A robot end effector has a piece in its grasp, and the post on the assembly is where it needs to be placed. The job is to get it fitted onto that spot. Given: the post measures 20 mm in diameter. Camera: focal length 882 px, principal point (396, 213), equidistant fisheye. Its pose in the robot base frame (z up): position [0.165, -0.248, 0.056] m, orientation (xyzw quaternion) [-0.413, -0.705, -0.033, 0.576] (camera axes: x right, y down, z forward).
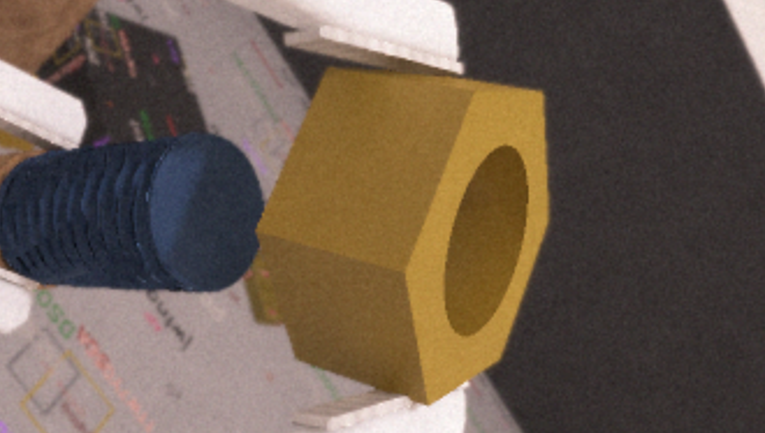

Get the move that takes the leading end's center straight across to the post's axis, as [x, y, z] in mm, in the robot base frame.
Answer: [4.4, -4.9, -1.3]

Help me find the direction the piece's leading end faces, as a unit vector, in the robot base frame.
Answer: [-0.50, -0.36, -0.79]

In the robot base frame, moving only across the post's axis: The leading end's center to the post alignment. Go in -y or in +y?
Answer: -y

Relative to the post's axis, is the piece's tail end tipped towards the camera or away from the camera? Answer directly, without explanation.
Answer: Away

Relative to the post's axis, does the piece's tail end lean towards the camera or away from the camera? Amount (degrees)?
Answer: Away, 5°

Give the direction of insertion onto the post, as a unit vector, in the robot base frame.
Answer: [-0.43, -0.14, -0.89]

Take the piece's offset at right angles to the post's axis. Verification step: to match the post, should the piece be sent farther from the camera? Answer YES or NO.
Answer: NO

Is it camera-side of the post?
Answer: No.

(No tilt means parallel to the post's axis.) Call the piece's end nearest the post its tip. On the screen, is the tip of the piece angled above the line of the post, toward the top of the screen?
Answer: Yes

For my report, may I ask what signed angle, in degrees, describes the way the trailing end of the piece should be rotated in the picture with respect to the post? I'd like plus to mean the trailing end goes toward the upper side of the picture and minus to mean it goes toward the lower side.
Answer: +14°
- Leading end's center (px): (354, 208)
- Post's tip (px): (213, 212)
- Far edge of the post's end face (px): (264, 210)
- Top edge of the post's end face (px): (211, 137)
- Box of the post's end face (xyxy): [156, 137, 264, 288]
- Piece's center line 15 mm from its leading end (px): (472, 237)
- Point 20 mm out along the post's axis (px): (346, 207)
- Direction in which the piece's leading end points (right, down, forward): [-0.86, -0.21, 0.46]

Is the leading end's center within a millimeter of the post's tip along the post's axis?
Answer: No
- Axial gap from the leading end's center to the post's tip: 16 mm
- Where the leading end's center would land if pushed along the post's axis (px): (252, 212)
